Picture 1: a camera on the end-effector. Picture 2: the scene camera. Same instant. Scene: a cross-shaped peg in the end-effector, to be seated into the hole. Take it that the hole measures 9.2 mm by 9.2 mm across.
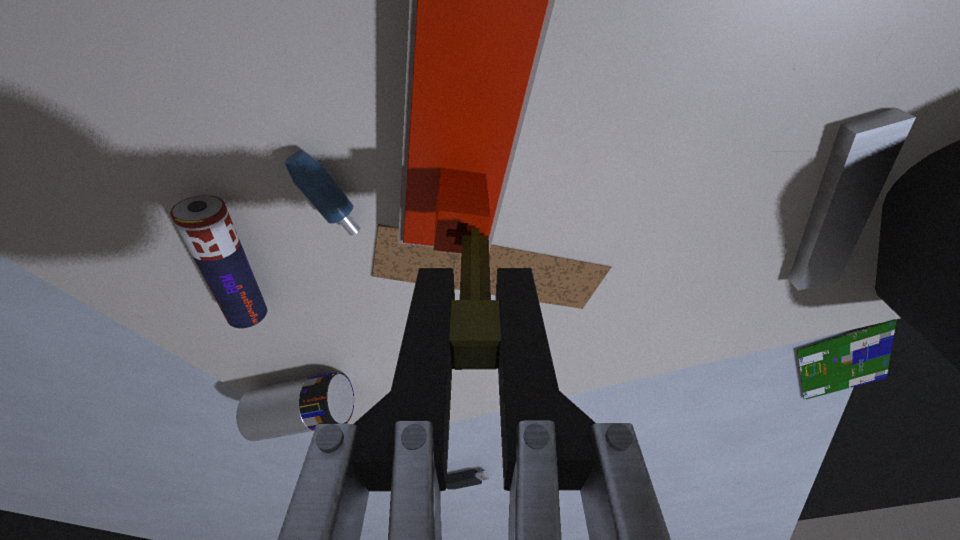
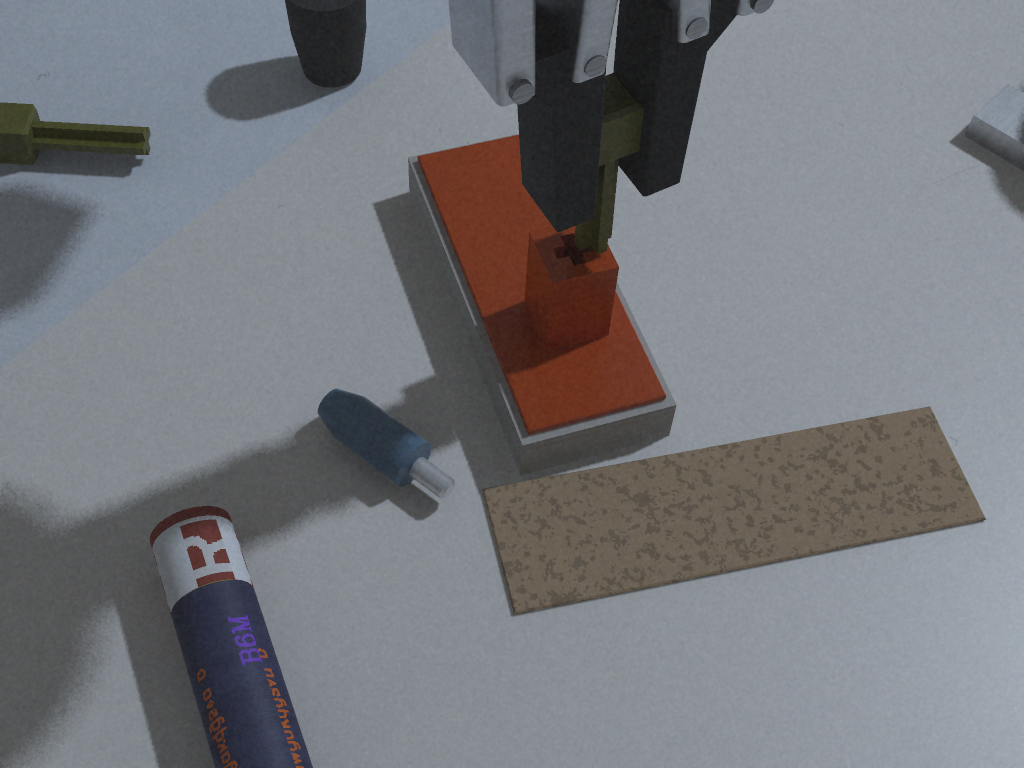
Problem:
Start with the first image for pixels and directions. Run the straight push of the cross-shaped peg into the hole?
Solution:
No. Swing the cross-shaped peg's tail end 2 degrees to the right, pivoting on its tip. Roll it 10 degrees clockwise, as seen from its tail end. Move the cross-shaped peg 4.5 mm to the left and 0.8 mm toward the viewer. Then slide it straight in.
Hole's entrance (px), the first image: (461, 234)
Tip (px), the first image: (475, 238)
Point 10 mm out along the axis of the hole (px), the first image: (461, 255)
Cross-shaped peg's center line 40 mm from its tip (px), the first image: (475, 341)
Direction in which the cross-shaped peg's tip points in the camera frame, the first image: [-0.01, -0.69, 0.72]
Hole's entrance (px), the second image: (573, 248)
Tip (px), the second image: (593, 240)
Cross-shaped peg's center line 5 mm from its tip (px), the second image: (594, 226)
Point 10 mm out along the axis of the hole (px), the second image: (577, 219)
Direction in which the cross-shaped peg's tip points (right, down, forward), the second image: [0.00, 0.56, 0.83]
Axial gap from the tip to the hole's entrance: 1.4 mm
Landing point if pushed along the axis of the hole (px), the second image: (592, 244)
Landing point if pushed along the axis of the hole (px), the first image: (475, 235)
